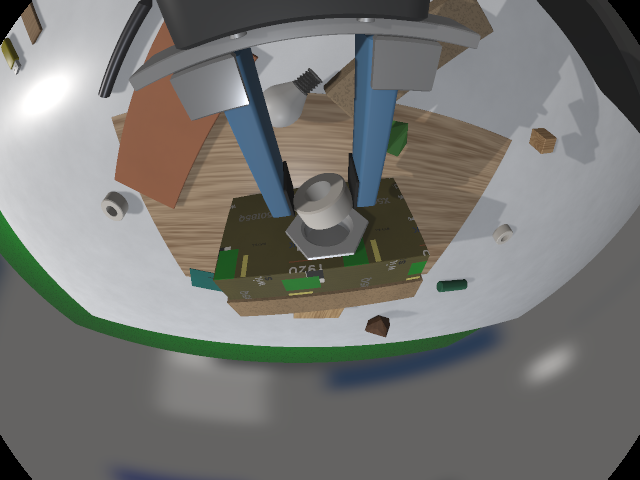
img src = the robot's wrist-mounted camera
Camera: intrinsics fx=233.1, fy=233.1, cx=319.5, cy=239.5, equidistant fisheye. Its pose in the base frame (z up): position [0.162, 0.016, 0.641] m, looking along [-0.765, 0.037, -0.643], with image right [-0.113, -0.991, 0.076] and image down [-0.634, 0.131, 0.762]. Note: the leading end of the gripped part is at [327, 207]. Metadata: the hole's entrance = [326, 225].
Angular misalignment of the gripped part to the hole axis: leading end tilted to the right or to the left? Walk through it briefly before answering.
Leading end at [327, 207]
10 mm back along its center line: [320, 196]
If it were straight, that would be at [326, 194]
The difference has a component of 5.6 px to the left
At about 1.73 px/mm, that's 5.6 / 1.73 = 3.2 mm
Its back end leans asin(3.2 / 10) = 19° that way, so its leading end points to the right
=> Right
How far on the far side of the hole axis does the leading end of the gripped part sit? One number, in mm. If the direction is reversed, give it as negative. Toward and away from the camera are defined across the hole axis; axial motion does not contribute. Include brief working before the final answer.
Leading end at [327, 207], hole at [326, 225]
Gap along the axis ≈ 24.4 mm
Pushed straight in, it lands at [330, 233]
Its miss has a component of 8.5 px nearer to the camera
Scale that way ≈ 1.07 px/mm
Offset = 8.5 / 1.07 = 7.9 mm
=> -7.9
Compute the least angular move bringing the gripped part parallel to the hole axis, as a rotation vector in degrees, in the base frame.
[0, 1, -19]
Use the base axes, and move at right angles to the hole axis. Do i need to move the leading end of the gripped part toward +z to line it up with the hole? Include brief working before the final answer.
Move to the right ≈ -1.5 mm, along [-0.02, -1.00, 0.02]
Move further from the camera ≈ 8.0 mm, along [0.00, -0.02, -1.00]
z: -1.5 × 0.02 + 8.0 × -1.0 = -8.0 mm
=> No
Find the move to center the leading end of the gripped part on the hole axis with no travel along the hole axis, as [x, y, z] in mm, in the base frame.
[0.0, 1.4, -8.0]
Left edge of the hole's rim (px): [303, 228]
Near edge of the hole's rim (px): [328, 243]
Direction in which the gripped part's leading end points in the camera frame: [0.41, 0.56, 0.72]
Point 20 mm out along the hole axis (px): [324, 204]
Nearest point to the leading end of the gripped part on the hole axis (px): [324, 199]
